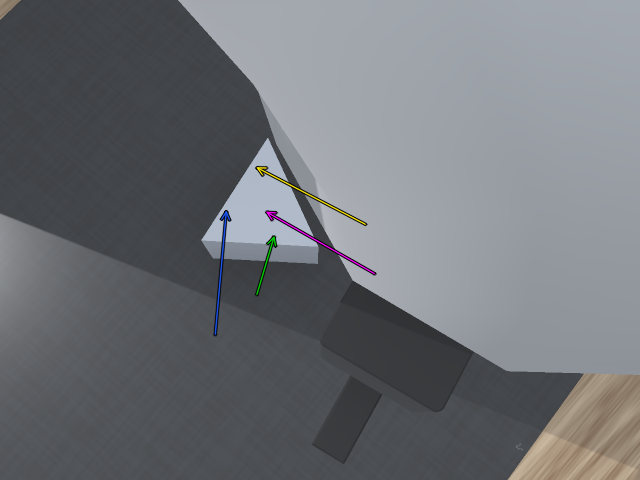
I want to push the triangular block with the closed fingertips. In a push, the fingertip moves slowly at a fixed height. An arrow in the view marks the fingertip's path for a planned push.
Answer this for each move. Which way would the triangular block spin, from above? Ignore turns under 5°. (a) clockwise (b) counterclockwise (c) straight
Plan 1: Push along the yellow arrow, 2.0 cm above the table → b
